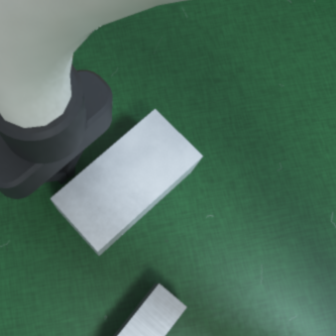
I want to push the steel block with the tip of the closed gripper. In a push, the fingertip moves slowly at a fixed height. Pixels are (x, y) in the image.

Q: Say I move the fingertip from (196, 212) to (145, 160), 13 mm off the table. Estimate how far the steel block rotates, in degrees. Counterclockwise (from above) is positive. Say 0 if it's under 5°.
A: 31
